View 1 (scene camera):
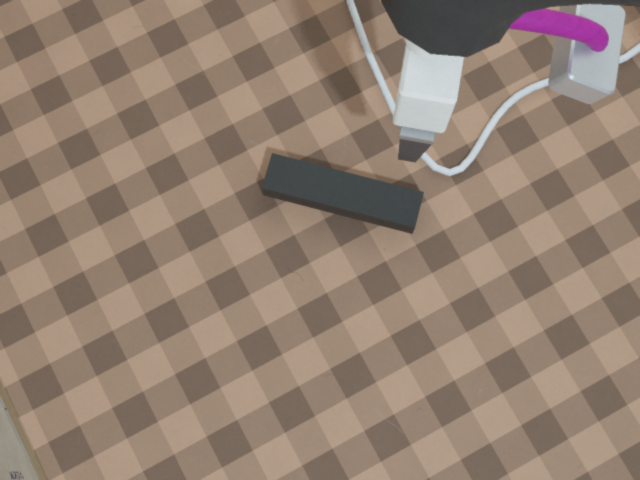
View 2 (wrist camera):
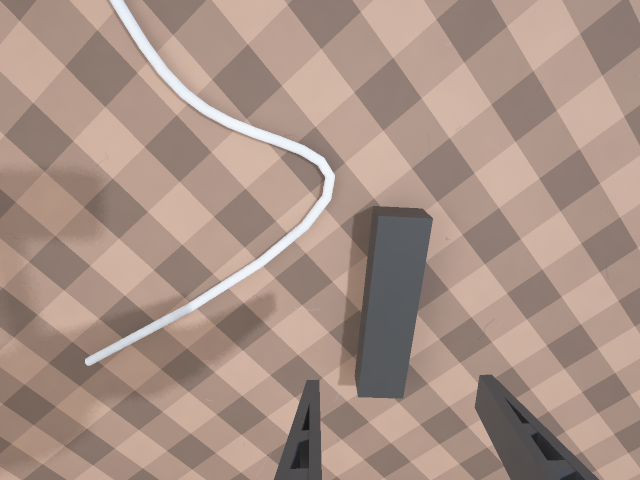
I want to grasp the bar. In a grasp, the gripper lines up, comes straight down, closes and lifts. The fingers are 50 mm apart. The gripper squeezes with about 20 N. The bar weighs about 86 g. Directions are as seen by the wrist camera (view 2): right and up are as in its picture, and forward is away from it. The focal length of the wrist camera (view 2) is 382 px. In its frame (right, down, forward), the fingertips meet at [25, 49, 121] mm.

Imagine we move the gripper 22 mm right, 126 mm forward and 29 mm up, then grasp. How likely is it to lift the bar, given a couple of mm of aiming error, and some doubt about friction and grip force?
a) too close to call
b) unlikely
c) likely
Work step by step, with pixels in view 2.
Open fingertips: [354, 272] and [431, 270]
Their height above the table: 13 mm
Way in: clear.
The fingers overlap it by 10 mm from their tips.
Width at the pads: 32 mm
Once gripped, the pads press on it head-on.
Weight: about 86 g
Center of mass: [388, 307], 27 mm horizontally from the middle of where it's gripped
The pads can hold that.
Answer: c

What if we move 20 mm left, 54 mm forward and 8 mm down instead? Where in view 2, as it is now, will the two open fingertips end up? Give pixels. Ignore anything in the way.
[276, 365] and [385, 362]

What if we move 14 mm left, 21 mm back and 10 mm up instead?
[267, 392] and [456, 386]

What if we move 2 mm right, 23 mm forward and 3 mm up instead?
[326, 361] and [457, 358]

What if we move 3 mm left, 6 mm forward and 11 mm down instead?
[310, 420] and [460, 415]
